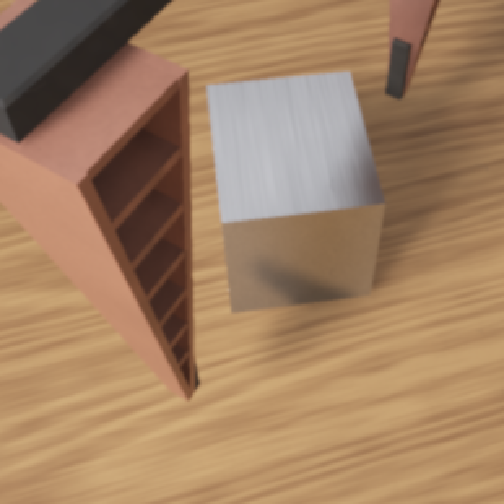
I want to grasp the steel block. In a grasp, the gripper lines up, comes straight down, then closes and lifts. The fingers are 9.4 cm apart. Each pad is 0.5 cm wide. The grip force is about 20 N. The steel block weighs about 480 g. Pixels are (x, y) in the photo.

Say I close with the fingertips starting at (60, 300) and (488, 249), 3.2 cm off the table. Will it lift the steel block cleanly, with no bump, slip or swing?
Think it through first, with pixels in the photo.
Way in: clear.
Between the pads: nothing. They close 0.7 cm to the side of it.
Answer: No
